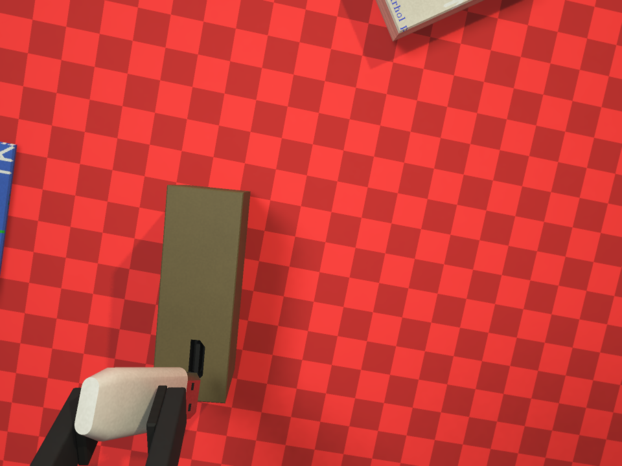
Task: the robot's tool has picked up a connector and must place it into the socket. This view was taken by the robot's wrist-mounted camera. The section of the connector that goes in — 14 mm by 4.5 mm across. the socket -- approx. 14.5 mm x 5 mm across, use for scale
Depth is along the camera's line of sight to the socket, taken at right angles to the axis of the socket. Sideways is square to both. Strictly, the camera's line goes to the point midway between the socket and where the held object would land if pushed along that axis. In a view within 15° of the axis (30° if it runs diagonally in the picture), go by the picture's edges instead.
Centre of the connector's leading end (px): x=192, y=395
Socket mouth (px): x=196, y=360
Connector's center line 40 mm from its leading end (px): x=100, y=404
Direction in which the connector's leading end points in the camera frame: [0.34, 0.25, 0.91]
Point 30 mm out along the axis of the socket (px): x=177, y=399
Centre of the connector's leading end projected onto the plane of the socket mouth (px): x=199, y=380
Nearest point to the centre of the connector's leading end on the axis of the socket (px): x=190, y=373

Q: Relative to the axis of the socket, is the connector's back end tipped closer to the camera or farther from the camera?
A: Closer

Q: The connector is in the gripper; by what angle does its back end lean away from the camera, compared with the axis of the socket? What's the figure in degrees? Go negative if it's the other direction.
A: -9

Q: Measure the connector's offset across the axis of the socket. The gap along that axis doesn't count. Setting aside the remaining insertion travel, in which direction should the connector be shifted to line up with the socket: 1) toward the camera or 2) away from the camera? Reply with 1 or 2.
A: 1

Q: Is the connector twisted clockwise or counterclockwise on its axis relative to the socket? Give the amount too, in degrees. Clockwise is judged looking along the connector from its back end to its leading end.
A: Counterclockwise, 3°

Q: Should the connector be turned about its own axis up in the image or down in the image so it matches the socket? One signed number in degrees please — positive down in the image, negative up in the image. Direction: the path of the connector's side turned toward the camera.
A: 3
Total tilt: 31°
